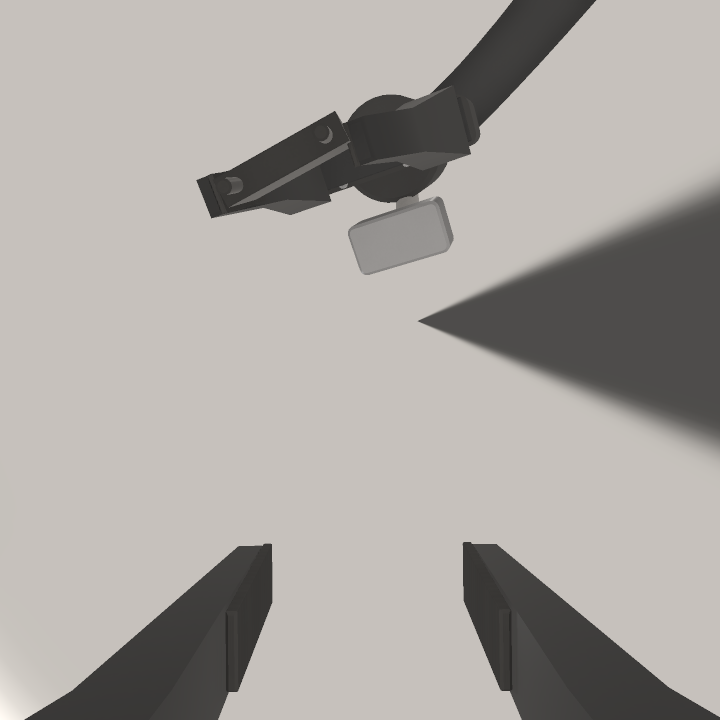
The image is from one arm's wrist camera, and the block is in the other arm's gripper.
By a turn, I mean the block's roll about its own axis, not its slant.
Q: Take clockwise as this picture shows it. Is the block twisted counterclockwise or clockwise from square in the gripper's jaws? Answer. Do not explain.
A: Counterclockwise
